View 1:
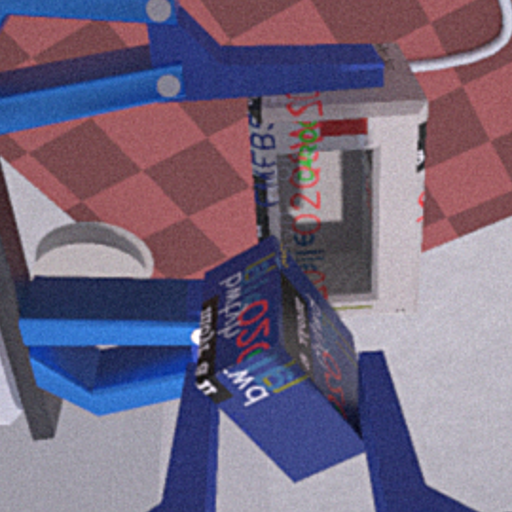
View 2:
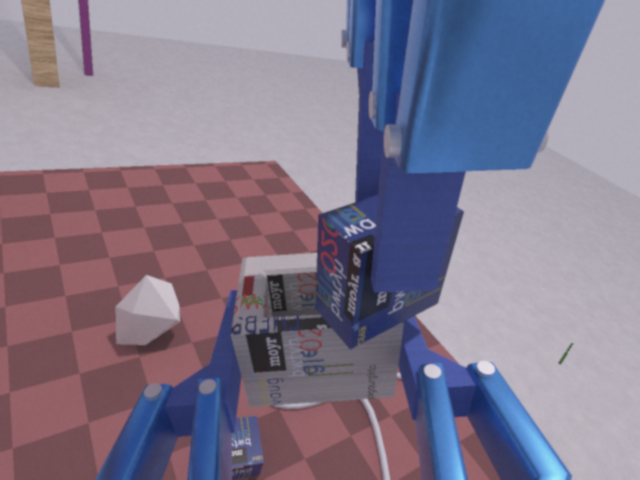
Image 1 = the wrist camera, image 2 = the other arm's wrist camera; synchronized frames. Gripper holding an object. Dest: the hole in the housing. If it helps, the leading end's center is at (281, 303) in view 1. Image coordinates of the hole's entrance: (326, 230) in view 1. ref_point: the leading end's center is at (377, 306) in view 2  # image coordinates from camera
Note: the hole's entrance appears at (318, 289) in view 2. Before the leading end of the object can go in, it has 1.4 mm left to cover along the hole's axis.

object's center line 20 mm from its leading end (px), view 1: (284, 365)
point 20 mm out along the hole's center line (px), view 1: (334, 281)
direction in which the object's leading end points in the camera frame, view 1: [-0.04, -0.57, 0.82]
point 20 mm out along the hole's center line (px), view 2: (316, 240)
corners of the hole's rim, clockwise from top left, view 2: (266, 272), (368, 265), (377, 307), (262, 315)
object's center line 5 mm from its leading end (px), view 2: (379, 295)
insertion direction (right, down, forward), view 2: [0.04, 0.79, 0.61]
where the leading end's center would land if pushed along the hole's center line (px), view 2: (377, 310)
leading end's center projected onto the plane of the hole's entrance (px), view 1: (280, 300)

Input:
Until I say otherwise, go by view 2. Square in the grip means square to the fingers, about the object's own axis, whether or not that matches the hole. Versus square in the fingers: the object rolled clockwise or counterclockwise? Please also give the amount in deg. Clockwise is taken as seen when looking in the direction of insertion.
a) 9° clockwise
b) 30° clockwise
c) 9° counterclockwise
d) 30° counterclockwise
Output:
d

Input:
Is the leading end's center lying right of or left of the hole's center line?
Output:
right

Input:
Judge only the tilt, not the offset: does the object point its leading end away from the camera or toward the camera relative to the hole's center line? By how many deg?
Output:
toward, 1°

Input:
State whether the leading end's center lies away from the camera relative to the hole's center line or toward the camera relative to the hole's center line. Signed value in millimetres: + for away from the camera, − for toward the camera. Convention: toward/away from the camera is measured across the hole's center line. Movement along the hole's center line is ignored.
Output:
-8.8

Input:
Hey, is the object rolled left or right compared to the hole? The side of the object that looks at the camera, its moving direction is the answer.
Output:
right

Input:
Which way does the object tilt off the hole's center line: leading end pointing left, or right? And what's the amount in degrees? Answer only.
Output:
left, 4°

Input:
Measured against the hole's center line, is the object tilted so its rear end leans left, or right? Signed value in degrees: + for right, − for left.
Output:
4

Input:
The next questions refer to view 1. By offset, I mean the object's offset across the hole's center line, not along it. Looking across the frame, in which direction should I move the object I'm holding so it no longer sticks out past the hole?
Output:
To the right.

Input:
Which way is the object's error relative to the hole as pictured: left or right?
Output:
Left
